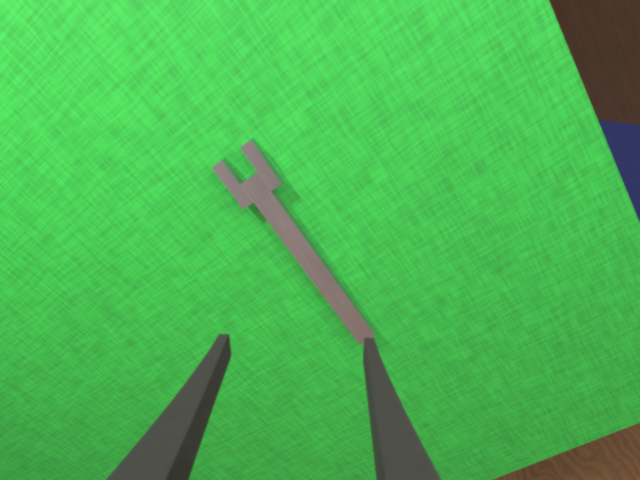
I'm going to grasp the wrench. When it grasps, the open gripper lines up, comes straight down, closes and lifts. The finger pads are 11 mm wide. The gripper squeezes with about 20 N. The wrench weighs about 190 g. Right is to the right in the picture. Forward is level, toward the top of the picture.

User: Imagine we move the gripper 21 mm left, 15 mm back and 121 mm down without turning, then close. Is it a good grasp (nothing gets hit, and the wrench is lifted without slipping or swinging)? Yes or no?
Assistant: No

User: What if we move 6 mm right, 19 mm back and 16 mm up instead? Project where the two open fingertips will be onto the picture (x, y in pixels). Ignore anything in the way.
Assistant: [241, 417] and [382, 421]

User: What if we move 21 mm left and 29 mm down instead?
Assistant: [201, 299] and [311, 302]
